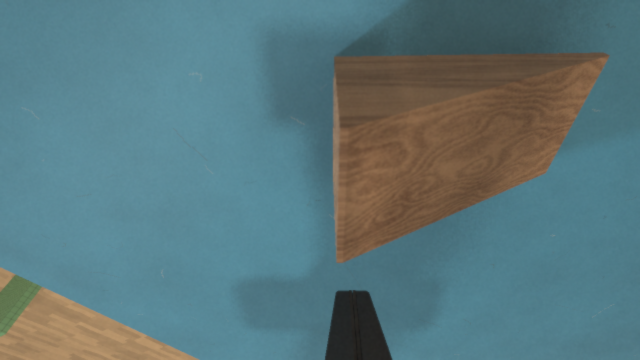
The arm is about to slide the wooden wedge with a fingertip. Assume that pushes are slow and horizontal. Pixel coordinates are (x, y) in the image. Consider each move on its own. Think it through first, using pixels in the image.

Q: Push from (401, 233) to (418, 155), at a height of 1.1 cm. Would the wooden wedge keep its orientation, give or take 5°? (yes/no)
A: Center of mass: (426, 142)
The line of the push goes through the center of mass.
That leaves almost no lever to turn it.
Answer: yes

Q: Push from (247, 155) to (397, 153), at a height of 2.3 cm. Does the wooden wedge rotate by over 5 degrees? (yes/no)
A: Center of mass: (426, 142)
The line of the push goes through the center of mass.
That leaves almost no lever to turn it.
Answer: no

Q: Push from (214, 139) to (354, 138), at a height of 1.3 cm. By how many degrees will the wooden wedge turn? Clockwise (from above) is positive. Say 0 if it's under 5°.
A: Center of mass: (426, 142)
The line of the push goes through the center of mass.
That leaves almost no lever to turn it.
Answer: 0

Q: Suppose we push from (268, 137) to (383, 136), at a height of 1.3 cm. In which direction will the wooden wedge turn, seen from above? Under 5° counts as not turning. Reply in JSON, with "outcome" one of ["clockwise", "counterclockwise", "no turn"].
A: Center of mass: (426, 142)
The line of the push goes through the center of mass.
That leaves almost no lever to turn it.
Answer: {"outcome": "no turn"}

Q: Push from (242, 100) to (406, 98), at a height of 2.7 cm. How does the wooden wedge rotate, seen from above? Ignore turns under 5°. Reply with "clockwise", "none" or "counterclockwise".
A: Center of mass: (426, 142)
Looking along the push, its line passes 2.2 cm left of the center of mass.
Pushing on the left turns it clockwise.
Answer: clockwise

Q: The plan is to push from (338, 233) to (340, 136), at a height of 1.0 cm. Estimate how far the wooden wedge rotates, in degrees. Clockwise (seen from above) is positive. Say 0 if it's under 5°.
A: Center of mass: (426, 142)
Looking along the push, its line passes 3.0 cm left of the center of mass.
Pushing on the left turns it clockwise.
Answer: 26
